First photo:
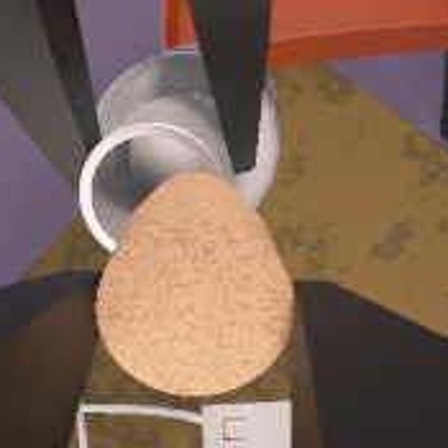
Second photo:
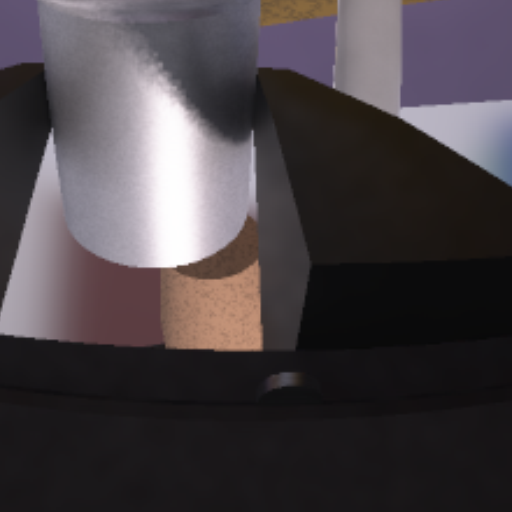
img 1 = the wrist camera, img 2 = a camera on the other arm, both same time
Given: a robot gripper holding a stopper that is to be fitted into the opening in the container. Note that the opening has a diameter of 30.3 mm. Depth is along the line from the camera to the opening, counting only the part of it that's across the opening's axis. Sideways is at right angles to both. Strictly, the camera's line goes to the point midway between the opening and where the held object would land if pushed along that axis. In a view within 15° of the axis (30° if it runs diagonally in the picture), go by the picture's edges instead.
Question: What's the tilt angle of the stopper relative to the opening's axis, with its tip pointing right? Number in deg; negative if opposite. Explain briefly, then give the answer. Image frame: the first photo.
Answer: Tip at (195, 220)
30 mm back along its center line: (195, 276)
If it were straight, that would be at (175, 275)
The difference has a component of 17.6 px right
At about 5.67 px/mm, that's 17.6 / 5.67 = 3.1 mm
Its tail end leans asin(3.1 / 30) = 6° that way, so its tip points left
Final answer: -6
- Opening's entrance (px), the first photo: (151, 197)
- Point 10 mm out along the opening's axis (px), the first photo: (143, 210)
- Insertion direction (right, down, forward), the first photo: [0.00, -0.41, 0.91]
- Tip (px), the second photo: (212, 241)
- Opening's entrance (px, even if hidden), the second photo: (155, 205)
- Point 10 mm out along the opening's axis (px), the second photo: (157, 242)
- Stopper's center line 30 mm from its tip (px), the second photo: (223, 326)
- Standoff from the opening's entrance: 13.0 mm
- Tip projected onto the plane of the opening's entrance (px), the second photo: (214, 194)
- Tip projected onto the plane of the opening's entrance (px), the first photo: (201, 203)

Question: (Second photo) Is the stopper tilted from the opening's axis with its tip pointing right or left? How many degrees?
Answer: Left, 6°

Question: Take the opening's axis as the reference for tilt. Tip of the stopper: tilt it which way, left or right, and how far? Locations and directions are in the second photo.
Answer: 6° to the right

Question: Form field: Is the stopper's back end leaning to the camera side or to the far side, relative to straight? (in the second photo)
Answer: The back end leans 2° to the far side.

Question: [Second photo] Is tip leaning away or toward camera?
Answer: toward

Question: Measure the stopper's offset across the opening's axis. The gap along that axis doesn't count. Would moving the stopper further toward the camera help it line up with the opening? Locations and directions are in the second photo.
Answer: Yes

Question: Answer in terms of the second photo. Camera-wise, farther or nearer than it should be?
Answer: Farther
